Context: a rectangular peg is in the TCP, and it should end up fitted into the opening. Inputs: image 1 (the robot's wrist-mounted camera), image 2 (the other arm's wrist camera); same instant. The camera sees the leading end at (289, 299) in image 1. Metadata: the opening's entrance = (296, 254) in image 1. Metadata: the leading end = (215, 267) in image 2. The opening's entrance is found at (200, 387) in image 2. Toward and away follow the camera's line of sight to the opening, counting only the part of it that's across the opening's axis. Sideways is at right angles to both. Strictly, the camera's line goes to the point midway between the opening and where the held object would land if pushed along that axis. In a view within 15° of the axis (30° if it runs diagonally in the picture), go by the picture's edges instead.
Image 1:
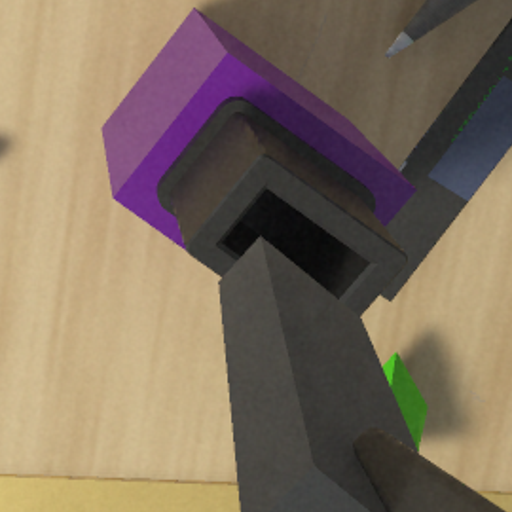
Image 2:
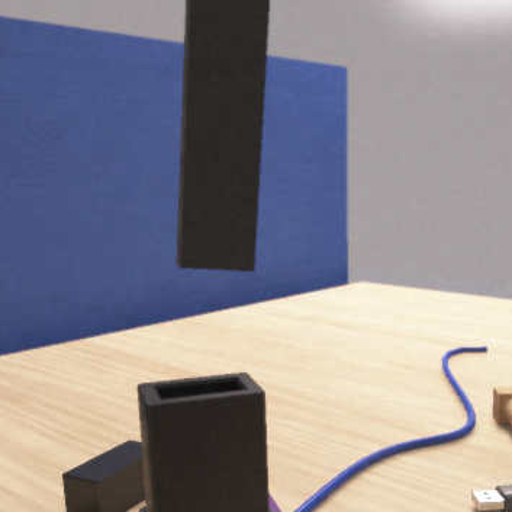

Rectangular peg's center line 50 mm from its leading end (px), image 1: (321, 420)
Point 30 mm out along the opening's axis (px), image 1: (330, 315)
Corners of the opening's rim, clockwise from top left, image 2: (155, 386), (234, 377), (245, 389), (161, 398)
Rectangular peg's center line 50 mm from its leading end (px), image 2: (225, 50)
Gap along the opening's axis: 29 mm
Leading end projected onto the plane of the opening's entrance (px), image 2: (220, 383)
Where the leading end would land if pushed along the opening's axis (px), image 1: (261, 242)
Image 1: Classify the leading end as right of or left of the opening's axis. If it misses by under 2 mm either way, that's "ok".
Left
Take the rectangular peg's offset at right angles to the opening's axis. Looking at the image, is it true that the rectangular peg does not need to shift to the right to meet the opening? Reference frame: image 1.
No
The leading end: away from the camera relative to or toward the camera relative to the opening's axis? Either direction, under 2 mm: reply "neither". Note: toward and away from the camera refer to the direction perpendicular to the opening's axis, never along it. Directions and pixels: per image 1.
Toward
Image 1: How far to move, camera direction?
4 mm away from the camera.
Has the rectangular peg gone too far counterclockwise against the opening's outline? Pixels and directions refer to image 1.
No
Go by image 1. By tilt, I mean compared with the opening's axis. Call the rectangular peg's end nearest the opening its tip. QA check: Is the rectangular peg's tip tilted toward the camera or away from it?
The tip is tilted 4.9° away from the camera.
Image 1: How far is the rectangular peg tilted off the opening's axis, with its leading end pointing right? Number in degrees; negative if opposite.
2.7
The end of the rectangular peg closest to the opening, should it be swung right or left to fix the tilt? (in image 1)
It should be swung left.
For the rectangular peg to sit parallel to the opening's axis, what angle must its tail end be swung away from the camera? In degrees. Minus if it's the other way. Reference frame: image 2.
-1.4
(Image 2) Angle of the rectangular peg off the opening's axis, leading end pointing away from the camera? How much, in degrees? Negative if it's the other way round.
-1.4
